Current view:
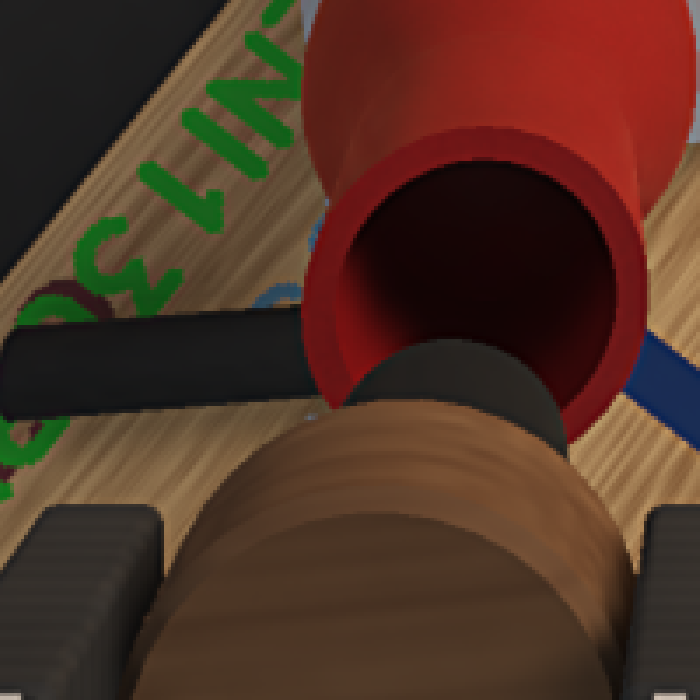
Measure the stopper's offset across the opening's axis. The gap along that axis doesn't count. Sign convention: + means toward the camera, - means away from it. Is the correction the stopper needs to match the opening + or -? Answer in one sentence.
The correction is +.
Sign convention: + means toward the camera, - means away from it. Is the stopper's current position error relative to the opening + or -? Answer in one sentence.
The error is -.
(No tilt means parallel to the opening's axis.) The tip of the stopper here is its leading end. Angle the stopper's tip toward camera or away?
away
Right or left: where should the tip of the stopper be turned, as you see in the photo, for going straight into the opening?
left
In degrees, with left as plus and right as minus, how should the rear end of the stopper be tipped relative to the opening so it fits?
-4.2°
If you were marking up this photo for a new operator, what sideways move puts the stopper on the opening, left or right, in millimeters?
Right, 0.7 mm
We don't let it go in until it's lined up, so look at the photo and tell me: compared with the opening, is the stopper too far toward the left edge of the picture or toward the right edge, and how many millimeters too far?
Toward the left edge, 0.7 mm
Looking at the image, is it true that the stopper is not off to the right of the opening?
Yes
